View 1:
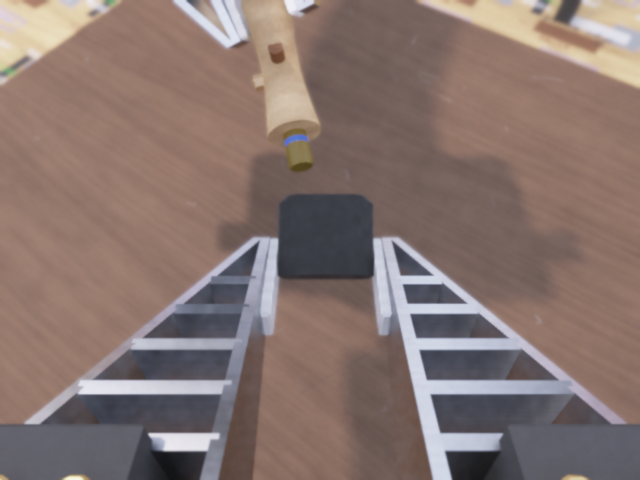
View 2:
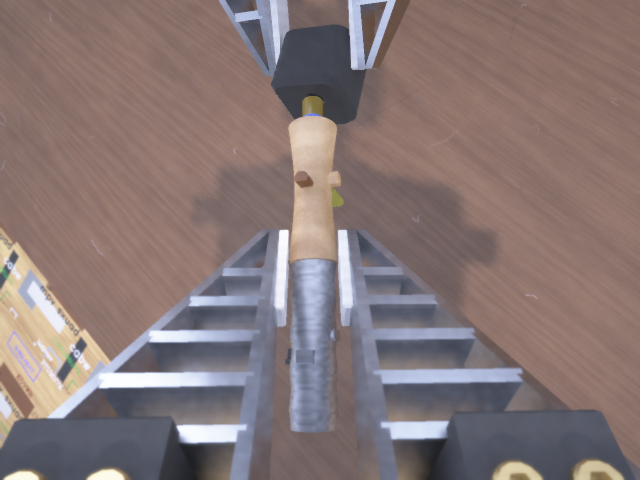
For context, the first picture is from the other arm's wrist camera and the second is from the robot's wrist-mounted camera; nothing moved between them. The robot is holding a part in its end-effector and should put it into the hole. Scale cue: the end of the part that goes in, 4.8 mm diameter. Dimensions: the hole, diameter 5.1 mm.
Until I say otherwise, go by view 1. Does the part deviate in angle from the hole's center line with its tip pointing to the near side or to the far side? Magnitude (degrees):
5 deg to the near side

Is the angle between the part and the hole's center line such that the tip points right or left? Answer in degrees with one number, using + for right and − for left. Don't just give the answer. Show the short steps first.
Tip at [301, 167]
30 mm back along its center line: [273, 37]
If it were straight, that would be at [302, 27]
The difference has a component of 29.5 px left
At about 4.78 px/mm, that's 29.5 / 4.78 = 6.2 mm
Its back end leans asin(6.2 / 30) = 12° that way, so its tip points right
Final answer: 12

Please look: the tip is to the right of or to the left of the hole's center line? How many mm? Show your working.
Tip at [301, 167], hole at [320, 200]
Gap along the axis ≈ 5.3 mm
Pushed straight in, it lands at [301, 193]
Its miss has a component of 18.8 px left
Scale that way ≈ 4.91 px/mm
Offset = 18.8 / 4.91 = 3.8 mm
Final answer: 3.8 mm left

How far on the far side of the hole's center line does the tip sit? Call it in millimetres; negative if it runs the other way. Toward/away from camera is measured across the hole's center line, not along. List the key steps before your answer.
View 1: tip at [301, 167], hole at [320, 200]
View 2: tip at [312, 101], hole at [314, 100]
Let g be the gap along the axis, d the offset away from view 1's camera, and s the offset to the right in view 1
s ≈ -3.8 mm
In view 1 it looks 6.6 mm out along the axis: 0.97 g - 0.23 d = 6.6
In view 2 it looks 0.4 mm out along the axis: 0.84 g + 0.46 d + 0.3 s = 0.4
Solving: g = 5.3 mm, d = -6.3 mm
Final answer: -6.3
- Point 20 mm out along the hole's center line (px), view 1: [320, 110]
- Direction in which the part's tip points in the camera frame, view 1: [0.21, 0.96, -0.21]
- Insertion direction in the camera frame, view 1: [0.00, 0.99, -0.13]
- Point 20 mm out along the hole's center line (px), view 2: [295, 171]
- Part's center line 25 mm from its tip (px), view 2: [313, 202]
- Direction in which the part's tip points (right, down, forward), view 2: [-0.01, -0.96, 0.28]
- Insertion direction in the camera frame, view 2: [0.21, -0.94, 0.27]
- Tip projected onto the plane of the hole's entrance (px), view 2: [317, 82]
